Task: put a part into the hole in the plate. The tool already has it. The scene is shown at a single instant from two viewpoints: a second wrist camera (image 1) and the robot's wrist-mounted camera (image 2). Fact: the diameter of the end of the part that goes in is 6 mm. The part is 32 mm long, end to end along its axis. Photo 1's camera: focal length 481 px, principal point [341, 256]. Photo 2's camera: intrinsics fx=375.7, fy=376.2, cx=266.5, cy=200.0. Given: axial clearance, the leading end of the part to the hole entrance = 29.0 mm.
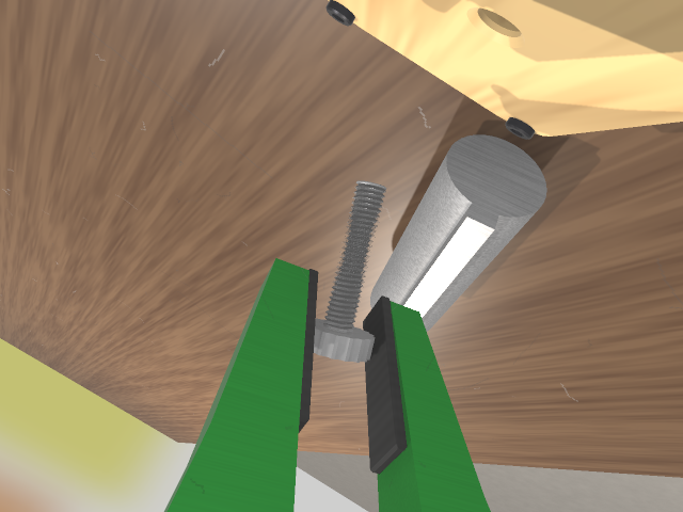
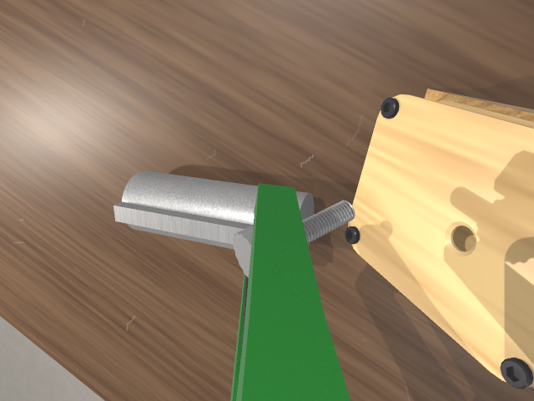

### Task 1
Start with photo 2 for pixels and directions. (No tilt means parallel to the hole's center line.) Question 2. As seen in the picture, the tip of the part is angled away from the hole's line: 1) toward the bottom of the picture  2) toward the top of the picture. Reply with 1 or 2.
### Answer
2

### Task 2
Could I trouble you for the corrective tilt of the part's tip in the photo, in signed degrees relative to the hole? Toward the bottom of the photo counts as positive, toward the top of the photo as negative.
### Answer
+20°

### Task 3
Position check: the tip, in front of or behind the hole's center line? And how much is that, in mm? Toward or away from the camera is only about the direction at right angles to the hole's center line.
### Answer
behind, 11 mm

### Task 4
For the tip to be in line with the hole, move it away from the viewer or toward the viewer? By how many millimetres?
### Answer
toward, 11 mm
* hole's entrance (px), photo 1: [495, 28]
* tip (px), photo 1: [371, 184]
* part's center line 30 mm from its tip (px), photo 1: [335, 339]
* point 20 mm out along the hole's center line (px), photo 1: [421, 148]
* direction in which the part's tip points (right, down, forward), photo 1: [0.23, -0.97, -0.02]
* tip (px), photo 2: [347, 210]
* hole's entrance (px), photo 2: [460, 239]
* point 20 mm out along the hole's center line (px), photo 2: [406, 244]
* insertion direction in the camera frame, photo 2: [0.90, -0.02, 0.44]
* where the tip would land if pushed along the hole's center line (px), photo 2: [424, 207]
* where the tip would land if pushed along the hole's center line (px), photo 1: [458, 41]

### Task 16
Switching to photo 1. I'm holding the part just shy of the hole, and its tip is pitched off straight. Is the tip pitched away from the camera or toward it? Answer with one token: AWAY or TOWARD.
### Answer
AWAY

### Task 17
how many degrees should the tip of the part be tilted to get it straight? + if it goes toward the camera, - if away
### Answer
+9°

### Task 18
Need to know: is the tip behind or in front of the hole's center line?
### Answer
behind
